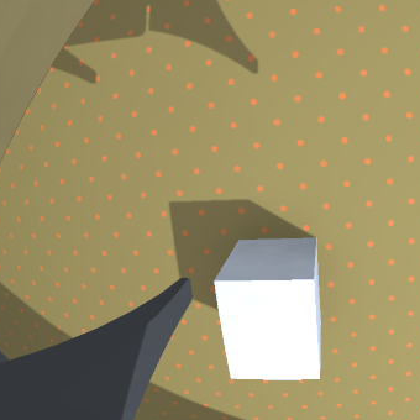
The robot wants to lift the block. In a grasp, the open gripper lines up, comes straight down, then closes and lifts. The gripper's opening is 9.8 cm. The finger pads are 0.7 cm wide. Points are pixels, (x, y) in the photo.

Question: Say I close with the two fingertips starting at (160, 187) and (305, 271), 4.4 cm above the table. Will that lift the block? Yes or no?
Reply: No
